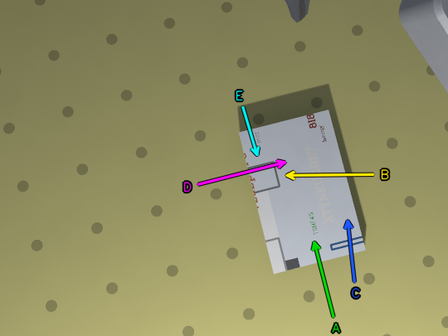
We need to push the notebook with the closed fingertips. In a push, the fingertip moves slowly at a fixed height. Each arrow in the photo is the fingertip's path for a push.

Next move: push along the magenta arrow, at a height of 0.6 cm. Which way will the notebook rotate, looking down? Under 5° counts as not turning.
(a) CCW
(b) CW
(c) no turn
b
